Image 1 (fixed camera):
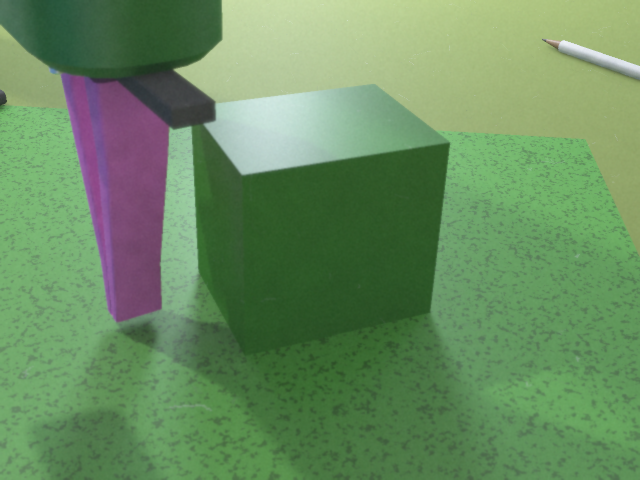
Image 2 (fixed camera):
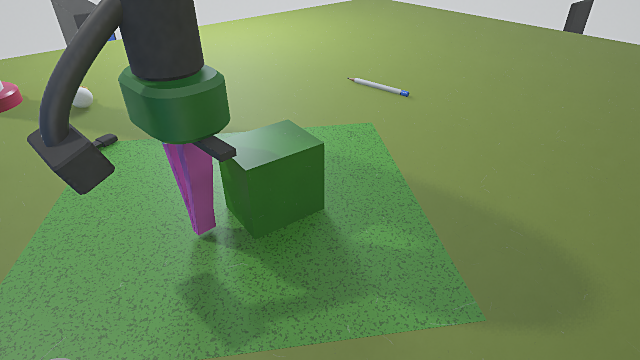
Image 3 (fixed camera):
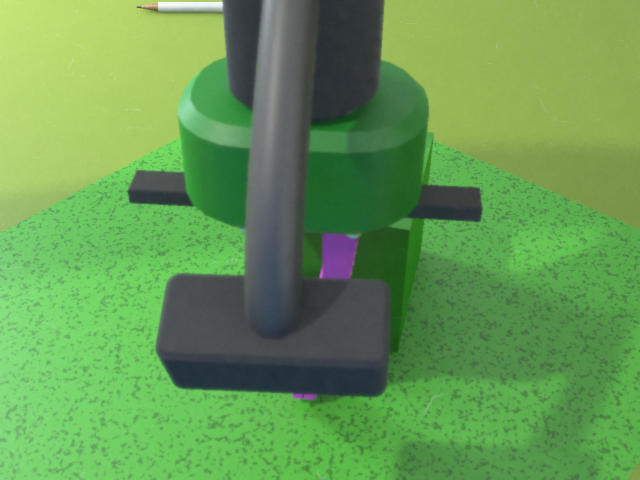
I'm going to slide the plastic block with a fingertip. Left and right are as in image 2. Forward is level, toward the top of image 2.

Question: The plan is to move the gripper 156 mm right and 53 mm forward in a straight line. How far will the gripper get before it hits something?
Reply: About 18 mm
